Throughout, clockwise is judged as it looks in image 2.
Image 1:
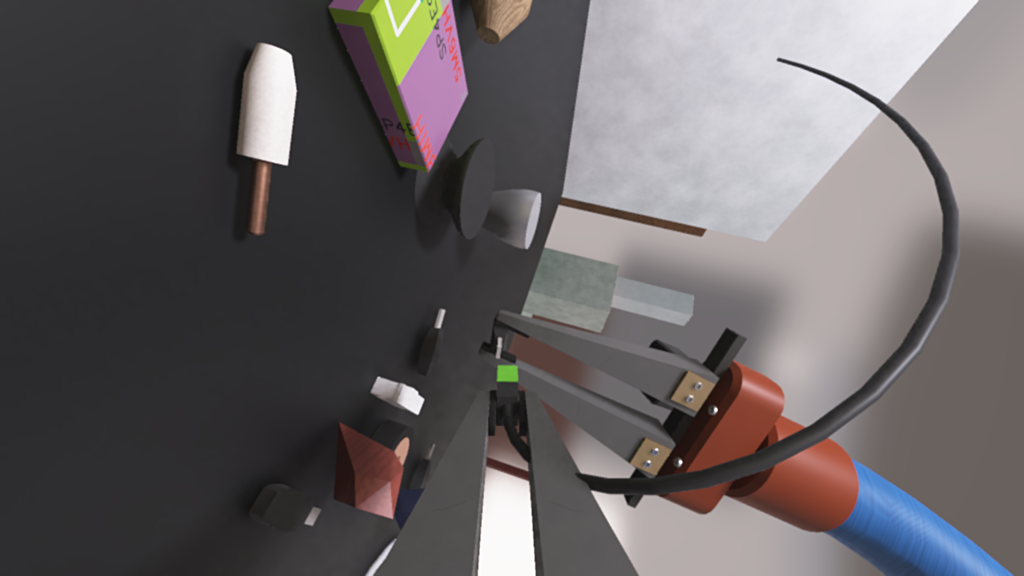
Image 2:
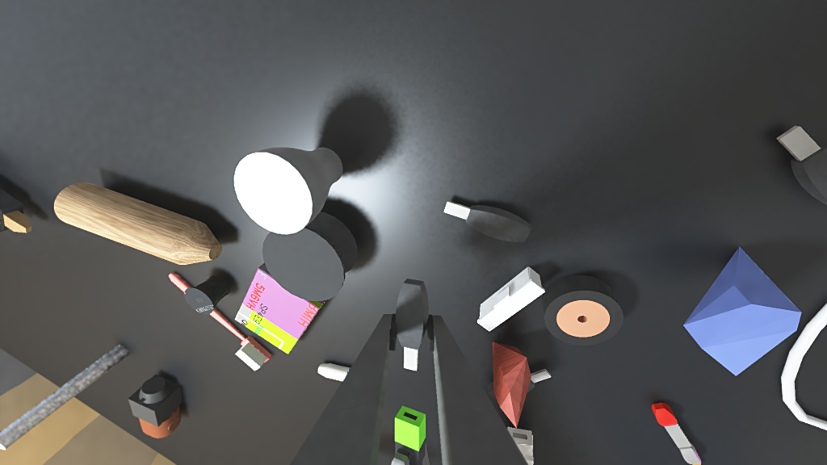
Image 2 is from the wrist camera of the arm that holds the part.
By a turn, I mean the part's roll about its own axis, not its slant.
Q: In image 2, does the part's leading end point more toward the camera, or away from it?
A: away

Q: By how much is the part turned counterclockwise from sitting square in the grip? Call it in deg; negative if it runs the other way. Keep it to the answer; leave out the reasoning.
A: -17
